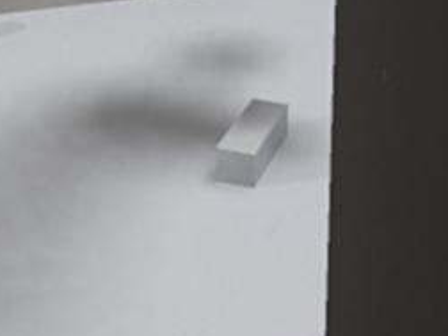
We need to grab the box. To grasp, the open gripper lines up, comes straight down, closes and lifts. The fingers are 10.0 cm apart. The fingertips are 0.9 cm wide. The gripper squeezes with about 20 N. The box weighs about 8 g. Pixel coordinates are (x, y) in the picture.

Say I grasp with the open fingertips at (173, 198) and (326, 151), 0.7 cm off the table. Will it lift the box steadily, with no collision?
No.
